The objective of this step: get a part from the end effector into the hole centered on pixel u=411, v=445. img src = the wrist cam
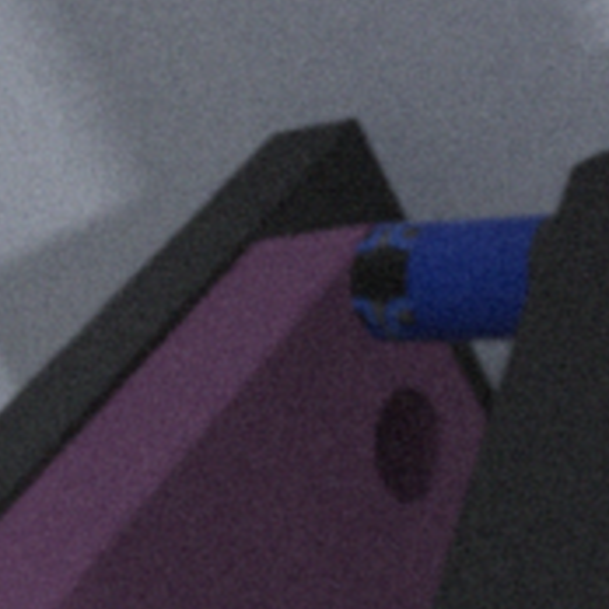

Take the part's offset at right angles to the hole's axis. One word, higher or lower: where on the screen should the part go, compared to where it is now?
lower

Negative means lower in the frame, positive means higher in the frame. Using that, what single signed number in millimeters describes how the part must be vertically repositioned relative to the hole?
-14.8 mm

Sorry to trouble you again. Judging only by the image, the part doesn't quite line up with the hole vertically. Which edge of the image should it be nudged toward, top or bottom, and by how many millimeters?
Bottom, 14.8 mm

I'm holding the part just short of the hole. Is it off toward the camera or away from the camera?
It's off toward the camera.

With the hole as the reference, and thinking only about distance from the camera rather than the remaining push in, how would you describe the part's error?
Closer to the camera than the target

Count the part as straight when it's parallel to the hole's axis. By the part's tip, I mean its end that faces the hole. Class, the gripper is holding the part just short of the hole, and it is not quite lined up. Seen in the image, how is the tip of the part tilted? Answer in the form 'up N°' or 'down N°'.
up 4°
